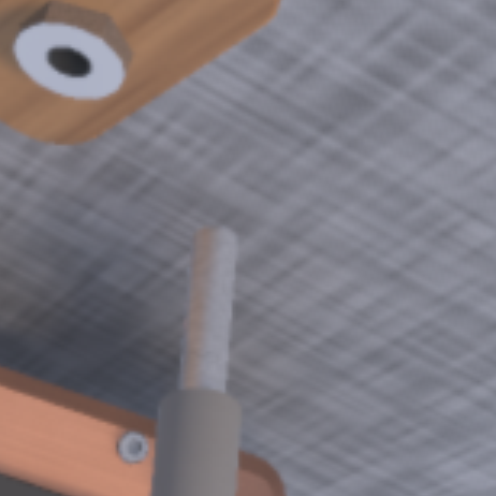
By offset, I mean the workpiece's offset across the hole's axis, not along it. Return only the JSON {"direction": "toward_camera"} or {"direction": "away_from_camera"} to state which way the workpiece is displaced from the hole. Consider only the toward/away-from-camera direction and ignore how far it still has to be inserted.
{"direction": "away_from_camera"}

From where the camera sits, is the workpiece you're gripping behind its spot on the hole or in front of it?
Behind

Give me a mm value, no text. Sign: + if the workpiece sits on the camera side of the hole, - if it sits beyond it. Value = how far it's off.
-3

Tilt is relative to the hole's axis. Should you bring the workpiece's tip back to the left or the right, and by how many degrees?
The right, 11°

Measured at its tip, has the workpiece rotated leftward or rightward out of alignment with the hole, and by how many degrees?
Leftward, 11°

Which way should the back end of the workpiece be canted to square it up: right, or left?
It should be canted left.

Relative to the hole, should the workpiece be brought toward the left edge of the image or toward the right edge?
It should be brought toward the left edge.

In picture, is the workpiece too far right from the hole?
Yes

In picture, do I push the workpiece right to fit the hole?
No

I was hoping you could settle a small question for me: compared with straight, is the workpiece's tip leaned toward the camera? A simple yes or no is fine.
No

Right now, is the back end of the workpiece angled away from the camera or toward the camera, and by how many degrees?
Toward the camera, 6 degrees

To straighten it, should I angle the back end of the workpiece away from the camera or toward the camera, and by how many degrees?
Away from the camera, 6 degrees
